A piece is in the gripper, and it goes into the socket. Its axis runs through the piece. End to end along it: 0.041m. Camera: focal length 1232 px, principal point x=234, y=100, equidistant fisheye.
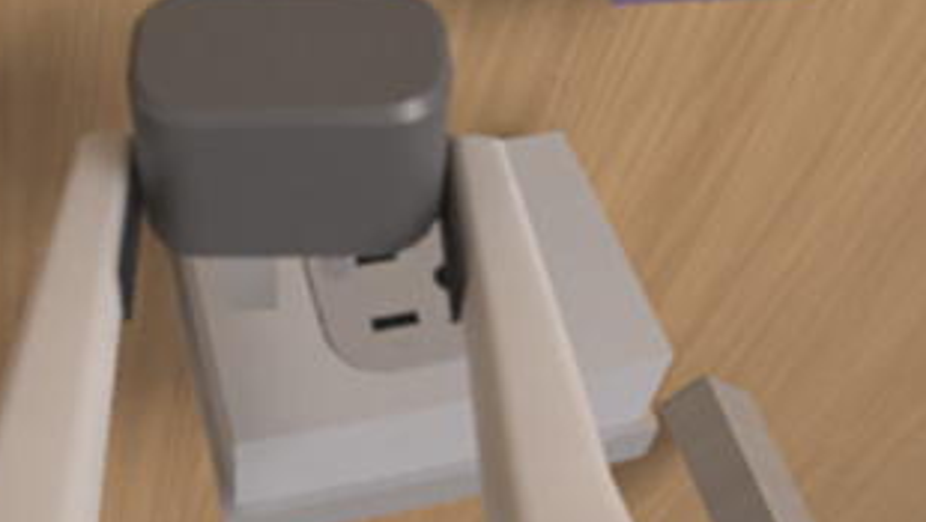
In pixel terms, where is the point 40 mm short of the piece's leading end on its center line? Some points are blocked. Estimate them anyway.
x=289, y=49
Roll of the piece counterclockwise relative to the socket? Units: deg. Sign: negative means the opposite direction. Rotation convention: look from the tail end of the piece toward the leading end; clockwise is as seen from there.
-13
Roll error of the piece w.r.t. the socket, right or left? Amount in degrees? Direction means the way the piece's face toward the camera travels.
Left, 13 deg
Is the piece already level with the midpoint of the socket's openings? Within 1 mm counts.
No
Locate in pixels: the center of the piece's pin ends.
x=293, y=268
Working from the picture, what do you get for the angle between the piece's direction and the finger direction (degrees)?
86 deg
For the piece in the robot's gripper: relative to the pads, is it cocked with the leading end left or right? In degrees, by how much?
Right, 2 deg
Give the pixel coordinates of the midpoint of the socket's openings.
x=415, y=283
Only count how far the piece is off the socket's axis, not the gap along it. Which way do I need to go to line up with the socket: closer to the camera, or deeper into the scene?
Deeper into the scene.
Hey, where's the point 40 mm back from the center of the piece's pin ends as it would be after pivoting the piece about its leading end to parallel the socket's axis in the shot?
x=304, y=47
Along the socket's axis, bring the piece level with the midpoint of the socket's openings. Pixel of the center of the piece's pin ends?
x=288, y=355
